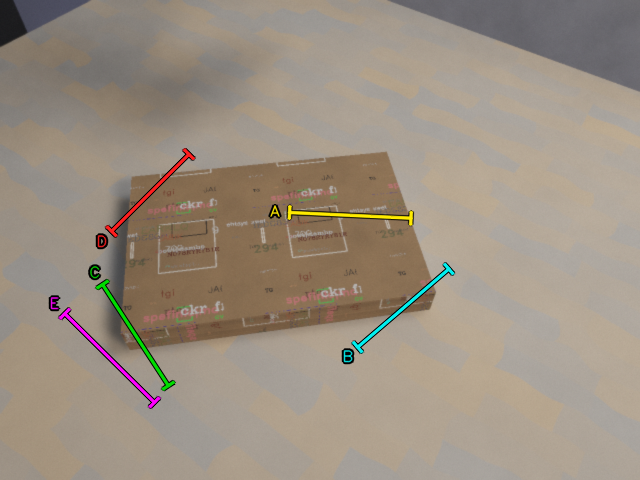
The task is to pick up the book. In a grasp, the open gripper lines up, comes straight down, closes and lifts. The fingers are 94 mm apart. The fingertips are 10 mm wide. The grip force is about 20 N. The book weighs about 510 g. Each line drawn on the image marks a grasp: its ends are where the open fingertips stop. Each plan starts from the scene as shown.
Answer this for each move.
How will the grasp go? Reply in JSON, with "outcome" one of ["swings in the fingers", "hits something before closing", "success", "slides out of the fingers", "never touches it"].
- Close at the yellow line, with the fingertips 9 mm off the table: {"outcome": "hits something before closing"}
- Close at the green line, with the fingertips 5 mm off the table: {"outcome": "slides out of the fingers"}
